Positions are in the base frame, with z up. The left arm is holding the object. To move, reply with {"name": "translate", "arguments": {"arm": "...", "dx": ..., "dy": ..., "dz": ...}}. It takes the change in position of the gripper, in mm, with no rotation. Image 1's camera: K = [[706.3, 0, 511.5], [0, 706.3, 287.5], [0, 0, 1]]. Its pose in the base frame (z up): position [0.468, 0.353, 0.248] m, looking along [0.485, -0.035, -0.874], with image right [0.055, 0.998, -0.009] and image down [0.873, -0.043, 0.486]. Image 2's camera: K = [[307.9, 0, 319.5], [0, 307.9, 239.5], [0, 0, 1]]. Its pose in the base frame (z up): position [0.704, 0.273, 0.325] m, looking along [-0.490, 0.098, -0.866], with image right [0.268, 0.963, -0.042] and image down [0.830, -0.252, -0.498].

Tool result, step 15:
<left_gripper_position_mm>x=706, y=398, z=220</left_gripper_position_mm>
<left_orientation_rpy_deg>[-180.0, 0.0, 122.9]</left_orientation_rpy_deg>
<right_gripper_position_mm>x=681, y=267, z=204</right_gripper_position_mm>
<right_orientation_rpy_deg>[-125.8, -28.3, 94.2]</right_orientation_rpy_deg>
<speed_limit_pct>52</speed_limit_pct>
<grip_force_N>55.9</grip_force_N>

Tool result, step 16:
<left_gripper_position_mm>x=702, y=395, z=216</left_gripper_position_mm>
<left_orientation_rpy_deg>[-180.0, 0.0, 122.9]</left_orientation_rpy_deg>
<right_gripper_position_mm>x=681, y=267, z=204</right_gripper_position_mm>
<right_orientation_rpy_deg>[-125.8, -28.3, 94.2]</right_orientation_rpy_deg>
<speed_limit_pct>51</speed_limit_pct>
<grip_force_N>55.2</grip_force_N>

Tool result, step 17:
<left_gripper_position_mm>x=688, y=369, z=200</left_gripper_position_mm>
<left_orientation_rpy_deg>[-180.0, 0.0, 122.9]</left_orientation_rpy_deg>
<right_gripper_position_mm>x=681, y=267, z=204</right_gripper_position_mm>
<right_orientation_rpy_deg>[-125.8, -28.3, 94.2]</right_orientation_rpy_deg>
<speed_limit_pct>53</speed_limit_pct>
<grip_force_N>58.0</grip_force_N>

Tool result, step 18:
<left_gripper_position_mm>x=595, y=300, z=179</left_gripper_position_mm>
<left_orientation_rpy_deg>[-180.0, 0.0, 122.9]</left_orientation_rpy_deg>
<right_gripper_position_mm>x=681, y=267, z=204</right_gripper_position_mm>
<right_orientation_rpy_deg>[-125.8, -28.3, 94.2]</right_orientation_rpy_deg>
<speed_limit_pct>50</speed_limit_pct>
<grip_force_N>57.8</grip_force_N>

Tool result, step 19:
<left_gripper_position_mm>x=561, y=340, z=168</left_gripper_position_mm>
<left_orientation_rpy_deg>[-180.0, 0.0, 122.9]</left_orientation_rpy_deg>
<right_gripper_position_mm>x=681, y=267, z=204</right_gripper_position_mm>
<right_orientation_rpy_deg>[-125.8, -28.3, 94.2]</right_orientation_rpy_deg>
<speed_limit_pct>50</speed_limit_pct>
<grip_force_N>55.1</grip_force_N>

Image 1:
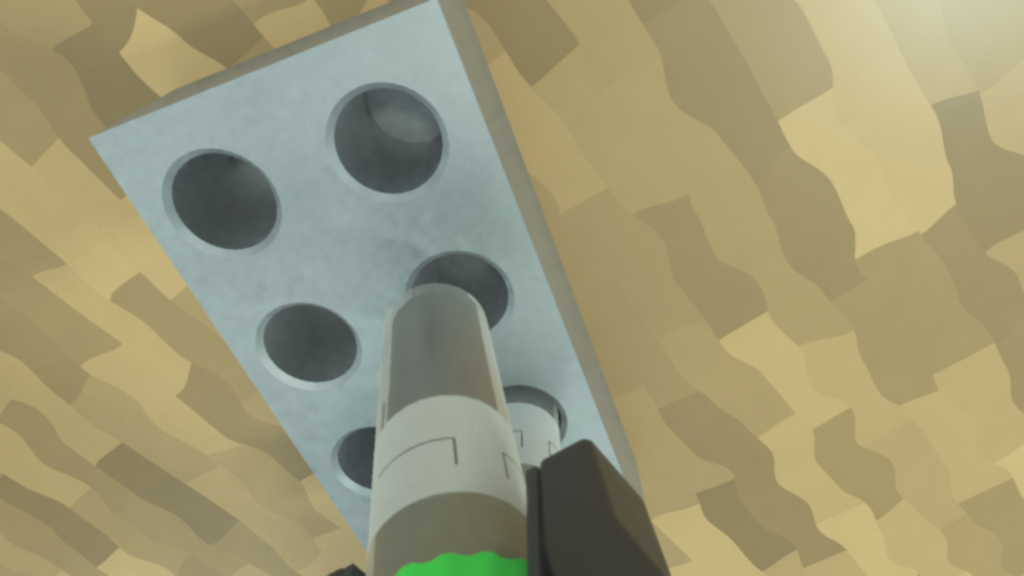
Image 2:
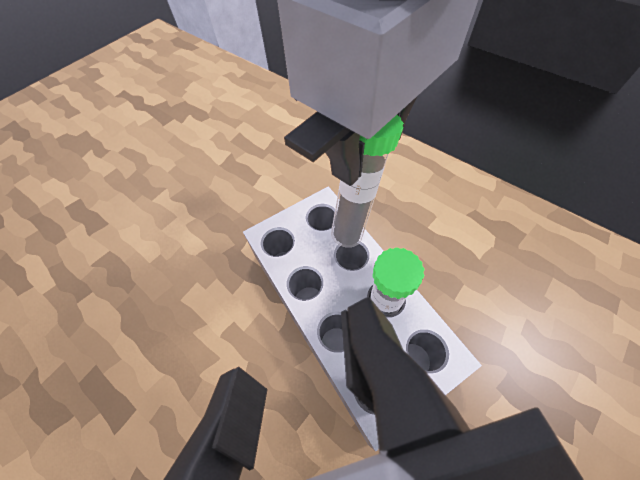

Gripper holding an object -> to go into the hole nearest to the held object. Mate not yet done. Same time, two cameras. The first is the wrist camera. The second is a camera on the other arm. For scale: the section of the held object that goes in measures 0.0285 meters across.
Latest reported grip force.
55.1 N
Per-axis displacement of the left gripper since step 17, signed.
x=-127, y=-29, z=-32
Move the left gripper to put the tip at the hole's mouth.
{"name": "translate", "arguments": {"arm": "left", "dx": 7, "dy": 4, "dz": -27}}
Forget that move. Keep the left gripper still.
{"name": "translate", "arguments": {"arm": "left", "dx": 0, "dy": 0, "dz": 0}}
